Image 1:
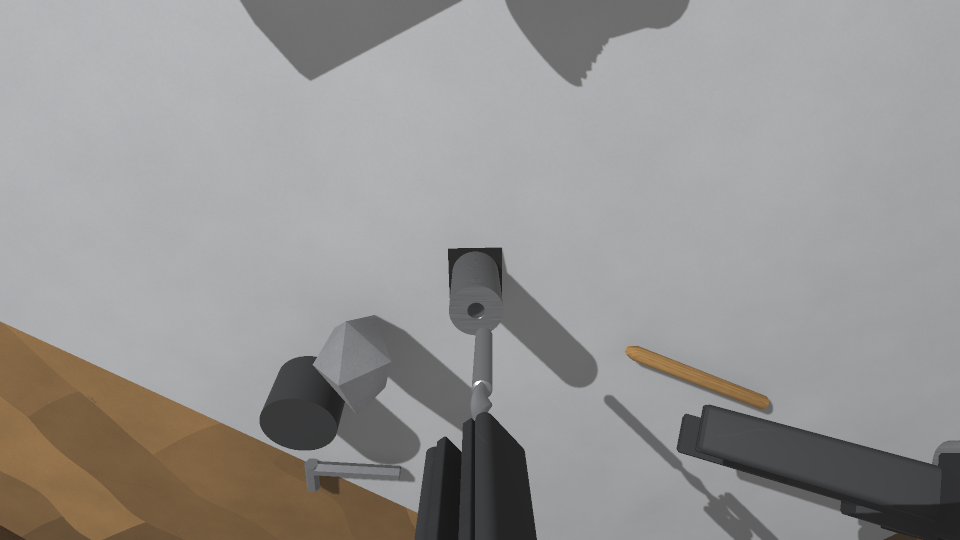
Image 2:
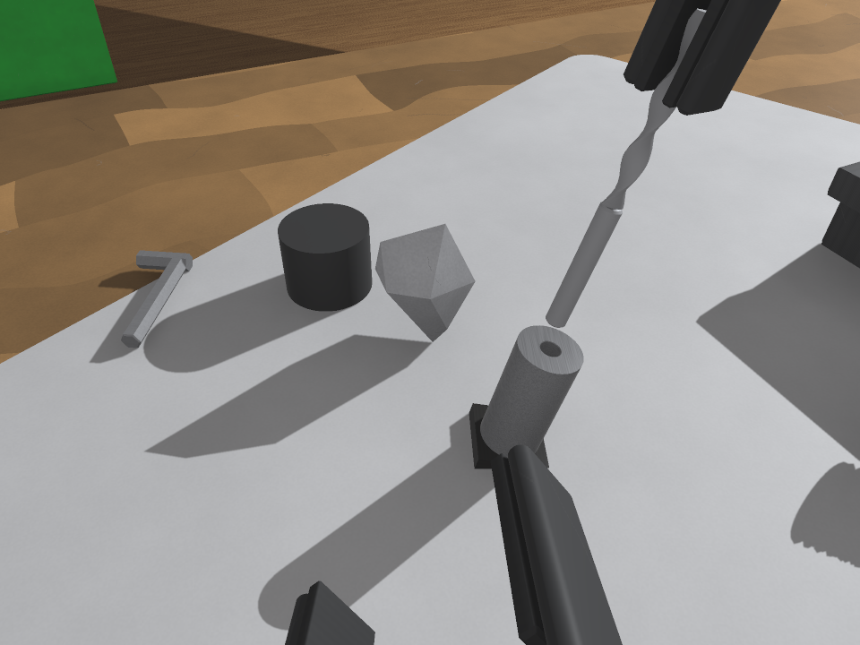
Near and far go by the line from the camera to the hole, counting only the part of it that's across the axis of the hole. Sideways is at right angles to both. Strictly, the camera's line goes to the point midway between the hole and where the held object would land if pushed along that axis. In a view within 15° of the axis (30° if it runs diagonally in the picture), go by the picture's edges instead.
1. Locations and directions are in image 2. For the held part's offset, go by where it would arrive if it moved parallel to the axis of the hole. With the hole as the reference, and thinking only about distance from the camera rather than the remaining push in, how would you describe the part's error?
Closer to the camera than the target

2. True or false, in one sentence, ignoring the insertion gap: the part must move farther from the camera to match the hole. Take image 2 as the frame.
True, it must move farther from the camera.

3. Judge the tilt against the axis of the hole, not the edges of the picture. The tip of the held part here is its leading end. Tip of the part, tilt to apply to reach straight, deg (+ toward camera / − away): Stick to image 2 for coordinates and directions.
-3.0°

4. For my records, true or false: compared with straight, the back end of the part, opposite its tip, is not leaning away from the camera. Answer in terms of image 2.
False

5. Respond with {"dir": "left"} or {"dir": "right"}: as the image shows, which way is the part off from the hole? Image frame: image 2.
{"dir": "left"}

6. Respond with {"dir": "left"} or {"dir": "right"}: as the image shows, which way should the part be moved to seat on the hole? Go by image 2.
{"dir": "right"}
